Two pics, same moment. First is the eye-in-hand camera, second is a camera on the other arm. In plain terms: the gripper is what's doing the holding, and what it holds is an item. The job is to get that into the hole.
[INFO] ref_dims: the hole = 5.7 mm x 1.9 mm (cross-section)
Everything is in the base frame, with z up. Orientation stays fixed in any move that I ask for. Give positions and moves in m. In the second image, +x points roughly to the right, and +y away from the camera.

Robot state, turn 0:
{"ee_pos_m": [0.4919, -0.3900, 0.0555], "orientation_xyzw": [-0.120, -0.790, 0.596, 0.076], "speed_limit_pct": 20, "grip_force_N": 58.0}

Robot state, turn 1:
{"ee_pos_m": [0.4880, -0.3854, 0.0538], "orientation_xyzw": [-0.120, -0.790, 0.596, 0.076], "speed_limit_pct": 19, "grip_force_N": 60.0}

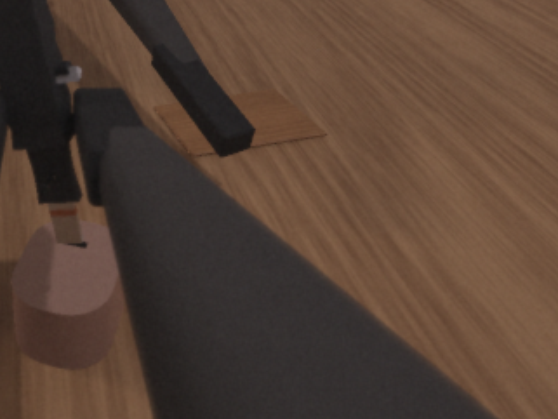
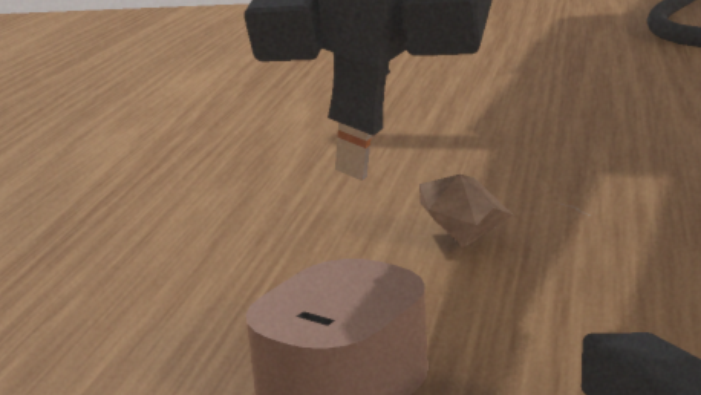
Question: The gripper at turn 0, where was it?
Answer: [0.4919, -0.3900, 0.0555]
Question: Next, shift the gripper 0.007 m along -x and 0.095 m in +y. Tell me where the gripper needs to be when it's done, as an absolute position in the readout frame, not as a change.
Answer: [0.4810, -0.2904, 0.0538]
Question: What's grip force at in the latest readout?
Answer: 60.0 N
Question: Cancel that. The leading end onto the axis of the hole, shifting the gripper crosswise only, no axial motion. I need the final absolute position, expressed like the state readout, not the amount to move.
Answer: [0.4817, -0.4021, 0.0538]
